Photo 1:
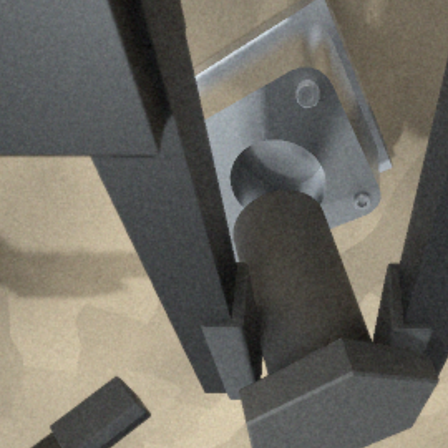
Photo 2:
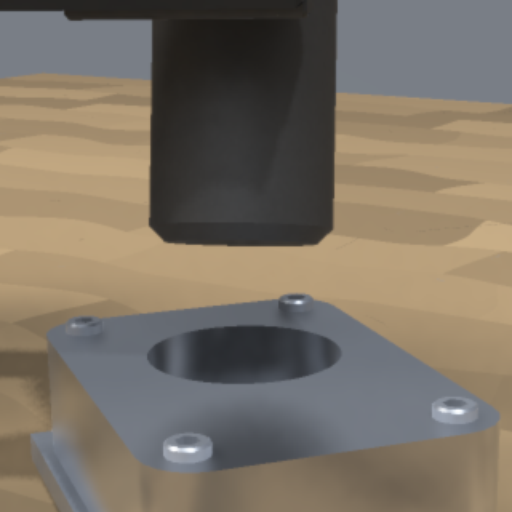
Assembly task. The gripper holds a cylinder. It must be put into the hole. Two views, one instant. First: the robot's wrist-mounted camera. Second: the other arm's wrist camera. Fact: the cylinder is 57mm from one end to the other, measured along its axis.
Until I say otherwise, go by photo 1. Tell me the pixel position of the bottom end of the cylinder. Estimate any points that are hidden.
[278, 225]

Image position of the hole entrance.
[278, 185]

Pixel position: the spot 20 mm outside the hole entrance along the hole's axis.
[275, 242]

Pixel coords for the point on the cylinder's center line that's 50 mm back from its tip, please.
[331, 396]

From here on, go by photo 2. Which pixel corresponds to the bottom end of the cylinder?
[240, 243]

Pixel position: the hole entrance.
[244, 352]

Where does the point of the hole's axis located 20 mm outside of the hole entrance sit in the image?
[241, 202]

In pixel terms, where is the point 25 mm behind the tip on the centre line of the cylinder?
[244, 47]

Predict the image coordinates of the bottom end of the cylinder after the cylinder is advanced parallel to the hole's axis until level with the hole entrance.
[243, 351]

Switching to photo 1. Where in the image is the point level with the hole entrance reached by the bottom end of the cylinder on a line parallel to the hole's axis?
[280, 184]

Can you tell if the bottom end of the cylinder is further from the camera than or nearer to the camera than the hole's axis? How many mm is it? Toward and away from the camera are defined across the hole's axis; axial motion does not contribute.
nearer, 0.3 mm

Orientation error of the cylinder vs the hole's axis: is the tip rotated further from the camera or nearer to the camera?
further

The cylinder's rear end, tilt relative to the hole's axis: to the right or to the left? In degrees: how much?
right, 15°

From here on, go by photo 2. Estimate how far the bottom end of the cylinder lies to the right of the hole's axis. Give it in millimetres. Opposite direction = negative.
-0.2
